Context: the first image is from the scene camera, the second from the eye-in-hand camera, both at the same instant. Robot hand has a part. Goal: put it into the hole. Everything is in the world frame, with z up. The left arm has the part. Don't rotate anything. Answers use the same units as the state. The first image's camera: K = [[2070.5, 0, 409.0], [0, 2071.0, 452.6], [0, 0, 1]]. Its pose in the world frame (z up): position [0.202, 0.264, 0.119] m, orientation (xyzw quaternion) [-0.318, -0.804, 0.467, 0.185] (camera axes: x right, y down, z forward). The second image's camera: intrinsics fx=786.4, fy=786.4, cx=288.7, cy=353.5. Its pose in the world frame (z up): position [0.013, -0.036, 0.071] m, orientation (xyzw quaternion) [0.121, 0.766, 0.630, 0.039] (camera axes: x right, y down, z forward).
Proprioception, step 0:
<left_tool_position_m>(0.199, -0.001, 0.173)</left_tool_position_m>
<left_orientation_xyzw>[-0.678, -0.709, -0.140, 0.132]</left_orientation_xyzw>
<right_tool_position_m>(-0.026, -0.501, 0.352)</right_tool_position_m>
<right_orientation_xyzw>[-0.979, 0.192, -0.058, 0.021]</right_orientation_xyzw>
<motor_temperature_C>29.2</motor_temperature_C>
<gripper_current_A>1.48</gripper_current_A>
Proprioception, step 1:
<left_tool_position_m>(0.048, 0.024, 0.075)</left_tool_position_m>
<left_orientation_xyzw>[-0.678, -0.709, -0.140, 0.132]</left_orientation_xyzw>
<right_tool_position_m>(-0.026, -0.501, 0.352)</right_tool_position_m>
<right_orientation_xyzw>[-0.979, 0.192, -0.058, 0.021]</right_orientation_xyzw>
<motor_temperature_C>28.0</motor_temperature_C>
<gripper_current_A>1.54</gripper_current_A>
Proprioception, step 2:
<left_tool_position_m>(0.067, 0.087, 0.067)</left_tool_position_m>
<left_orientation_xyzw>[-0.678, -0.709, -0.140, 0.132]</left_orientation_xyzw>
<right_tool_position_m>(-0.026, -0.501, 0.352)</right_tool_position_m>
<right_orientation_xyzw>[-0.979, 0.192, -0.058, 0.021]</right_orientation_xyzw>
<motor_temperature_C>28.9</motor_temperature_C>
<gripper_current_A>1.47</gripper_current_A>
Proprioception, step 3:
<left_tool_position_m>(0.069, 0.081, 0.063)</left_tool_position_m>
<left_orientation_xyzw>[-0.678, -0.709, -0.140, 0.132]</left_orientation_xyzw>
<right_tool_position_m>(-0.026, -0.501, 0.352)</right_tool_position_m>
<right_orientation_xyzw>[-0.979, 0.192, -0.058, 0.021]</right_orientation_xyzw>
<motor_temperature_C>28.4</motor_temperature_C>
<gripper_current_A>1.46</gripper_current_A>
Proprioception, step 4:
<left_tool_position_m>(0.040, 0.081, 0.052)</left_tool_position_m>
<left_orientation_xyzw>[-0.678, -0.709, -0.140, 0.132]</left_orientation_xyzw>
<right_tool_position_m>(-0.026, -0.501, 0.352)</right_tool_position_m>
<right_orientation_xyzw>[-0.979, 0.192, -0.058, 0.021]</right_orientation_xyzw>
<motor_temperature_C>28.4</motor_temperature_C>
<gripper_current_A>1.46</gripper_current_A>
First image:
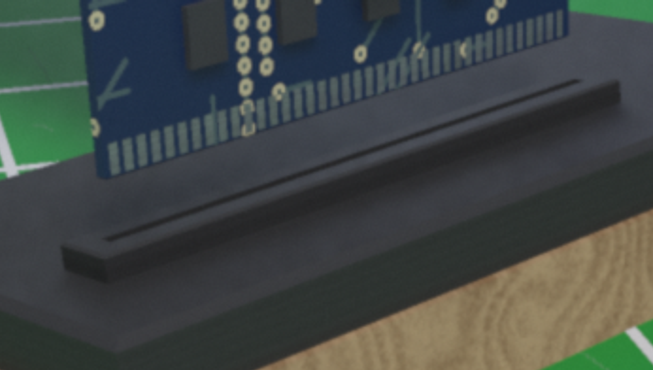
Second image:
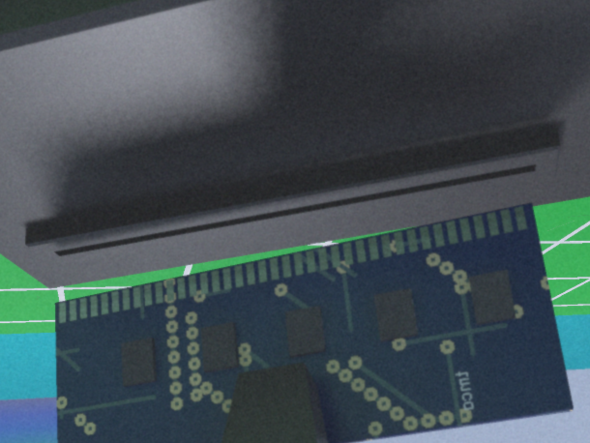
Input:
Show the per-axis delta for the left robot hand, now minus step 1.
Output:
(-0.008, 0.057, -0.023)
